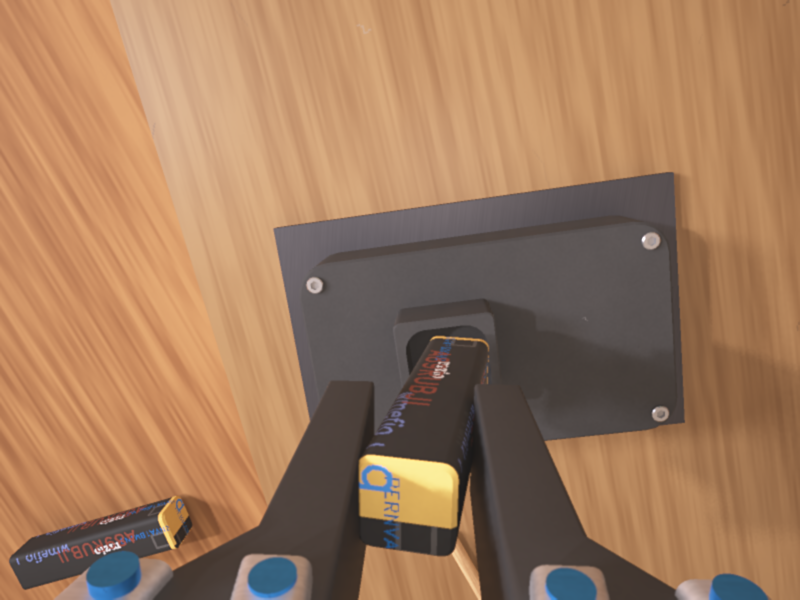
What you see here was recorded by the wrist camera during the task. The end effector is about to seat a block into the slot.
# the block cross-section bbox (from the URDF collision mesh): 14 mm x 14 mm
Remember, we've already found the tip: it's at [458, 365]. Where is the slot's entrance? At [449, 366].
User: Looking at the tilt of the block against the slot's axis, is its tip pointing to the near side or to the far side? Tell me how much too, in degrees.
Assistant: 1° to the far side
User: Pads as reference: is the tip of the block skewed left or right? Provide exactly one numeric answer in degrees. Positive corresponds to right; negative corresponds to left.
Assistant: 10
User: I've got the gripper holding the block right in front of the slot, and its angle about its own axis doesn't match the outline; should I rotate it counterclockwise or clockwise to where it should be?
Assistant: Rotate it 9° counterclockwise.
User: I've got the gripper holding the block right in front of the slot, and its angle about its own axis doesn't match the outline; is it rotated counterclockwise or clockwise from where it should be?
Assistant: It's rotated 9° clockwise from where it should be.
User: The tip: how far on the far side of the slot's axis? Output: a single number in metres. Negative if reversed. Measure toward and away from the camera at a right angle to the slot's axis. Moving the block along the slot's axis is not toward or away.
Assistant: -0.004
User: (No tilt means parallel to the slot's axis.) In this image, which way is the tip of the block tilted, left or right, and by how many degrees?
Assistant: Right, 9 degrees
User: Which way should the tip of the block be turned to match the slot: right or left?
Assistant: Left
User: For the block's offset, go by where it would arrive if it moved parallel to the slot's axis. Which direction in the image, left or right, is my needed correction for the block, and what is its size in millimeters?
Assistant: Left, 2 mm
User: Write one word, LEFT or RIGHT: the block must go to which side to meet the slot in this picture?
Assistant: LEFT
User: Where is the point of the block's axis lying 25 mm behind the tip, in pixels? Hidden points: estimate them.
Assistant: [443, 406]
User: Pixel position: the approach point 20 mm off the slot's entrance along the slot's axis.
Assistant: [450, 397]
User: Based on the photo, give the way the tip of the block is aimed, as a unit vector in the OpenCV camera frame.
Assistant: [0.21, -0.20, 0.96]
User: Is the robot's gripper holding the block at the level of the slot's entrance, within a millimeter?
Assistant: No
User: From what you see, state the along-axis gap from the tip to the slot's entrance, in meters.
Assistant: 0.010
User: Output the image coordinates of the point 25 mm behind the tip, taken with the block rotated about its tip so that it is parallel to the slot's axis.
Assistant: [463, 408]
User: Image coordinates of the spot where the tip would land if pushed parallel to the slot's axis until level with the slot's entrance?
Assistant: [456, 352]
